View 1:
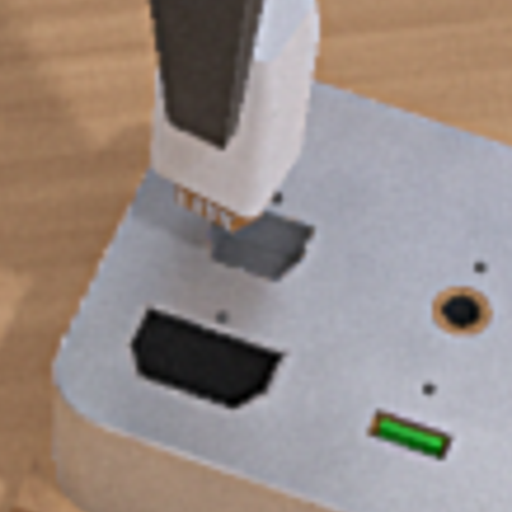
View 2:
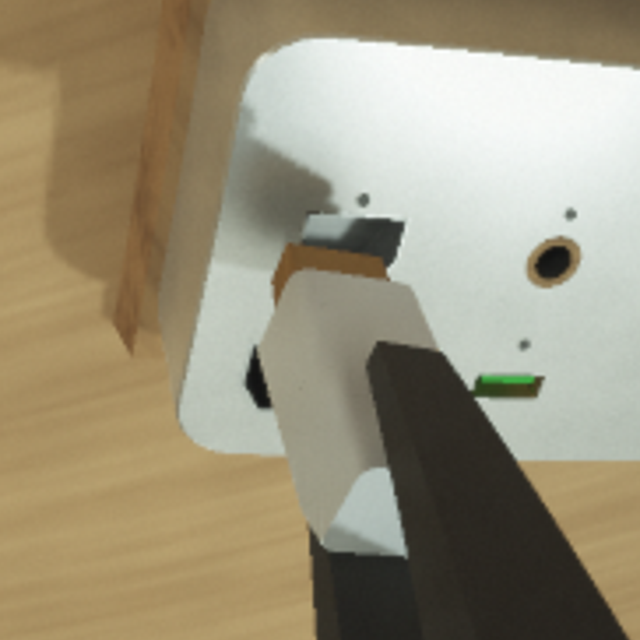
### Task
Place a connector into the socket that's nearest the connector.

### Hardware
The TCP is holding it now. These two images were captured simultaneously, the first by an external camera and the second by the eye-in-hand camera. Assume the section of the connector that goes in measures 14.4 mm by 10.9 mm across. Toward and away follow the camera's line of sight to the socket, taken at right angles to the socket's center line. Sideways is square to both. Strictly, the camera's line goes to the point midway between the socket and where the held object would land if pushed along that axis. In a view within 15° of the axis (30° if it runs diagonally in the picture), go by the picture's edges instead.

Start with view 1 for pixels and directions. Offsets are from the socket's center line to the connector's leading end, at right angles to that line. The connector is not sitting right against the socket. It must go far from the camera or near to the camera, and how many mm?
Near to the camera, by 2.1 mm.
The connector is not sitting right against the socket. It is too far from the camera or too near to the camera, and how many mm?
Too far from the camera, by 2.1 mm.
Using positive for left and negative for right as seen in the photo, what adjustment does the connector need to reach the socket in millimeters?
-6.2 mm
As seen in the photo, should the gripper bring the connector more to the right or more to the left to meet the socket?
It should bring it more to the right.
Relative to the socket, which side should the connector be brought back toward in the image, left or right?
Right
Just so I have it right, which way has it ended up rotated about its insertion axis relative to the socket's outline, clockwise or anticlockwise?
Clockwise
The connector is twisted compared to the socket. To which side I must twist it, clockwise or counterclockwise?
Counterclockwise
